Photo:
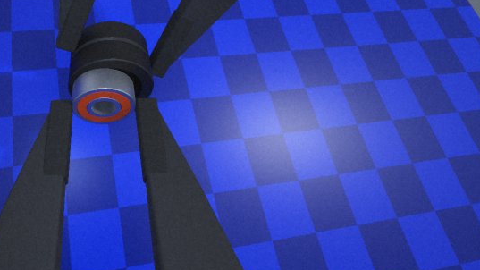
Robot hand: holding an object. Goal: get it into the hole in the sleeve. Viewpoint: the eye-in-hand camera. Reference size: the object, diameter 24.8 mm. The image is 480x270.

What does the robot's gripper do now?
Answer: Move the object 3.1 mm right and 0.9 mm farther from the camera. Then push it straight in.
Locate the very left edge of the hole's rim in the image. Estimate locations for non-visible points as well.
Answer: [79, 90]
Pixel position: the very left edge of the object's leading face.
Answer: [73, 89]
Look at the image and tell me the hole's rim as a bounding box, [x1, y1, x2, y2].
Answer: [79, 68, 141, 106]
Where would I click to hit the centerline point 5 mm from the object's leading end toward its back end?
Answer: [103, 98]
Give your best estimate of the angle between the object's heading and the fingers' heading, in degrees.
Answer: 1
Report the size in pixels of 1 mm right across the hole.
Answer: 2.4
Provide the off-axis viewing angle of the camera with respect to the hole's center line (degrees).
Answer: 52
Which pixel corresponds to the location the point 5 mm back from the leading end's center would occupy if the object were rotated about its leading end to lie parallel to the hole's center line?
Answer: [103, 98]
